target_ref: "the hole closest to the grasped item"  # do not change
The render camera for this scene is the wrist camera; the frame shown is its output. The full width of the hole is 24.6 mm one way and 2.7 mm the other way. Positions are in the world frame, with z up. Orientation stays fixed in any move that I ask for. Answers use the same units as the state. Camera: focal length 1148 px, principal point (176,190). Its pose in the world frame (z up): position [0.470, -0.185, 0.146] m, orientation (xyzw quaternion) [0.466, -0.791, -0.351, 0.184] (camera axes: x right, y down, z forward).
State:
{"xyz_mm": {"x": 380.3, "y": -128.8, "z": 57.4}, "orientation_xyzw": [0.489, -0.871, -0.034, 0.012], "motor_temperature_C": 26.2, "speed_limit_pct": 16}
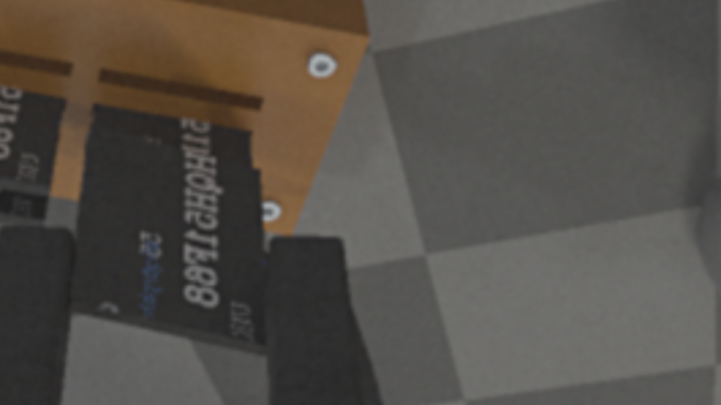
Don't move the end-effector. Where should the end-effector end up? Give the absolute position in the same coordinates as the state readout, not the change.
{"x": 380.3, "y": -128.8, "z": 57.4}
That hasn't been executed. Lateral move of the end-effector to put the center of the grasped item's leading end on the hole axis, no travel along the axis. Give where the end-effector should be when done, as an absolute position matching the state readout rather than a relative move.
{"x": 377.8, "y": -128.1, "z": 57.6}
